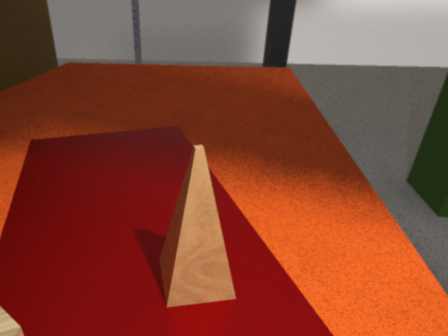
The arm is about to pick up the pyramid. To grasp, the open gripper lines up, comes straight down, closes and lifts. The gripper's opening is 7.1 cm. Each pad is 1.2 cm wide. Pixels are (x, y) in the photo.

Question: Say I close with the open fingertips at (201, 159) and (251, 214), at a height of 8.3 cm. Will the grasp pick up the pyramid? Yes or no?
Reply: No
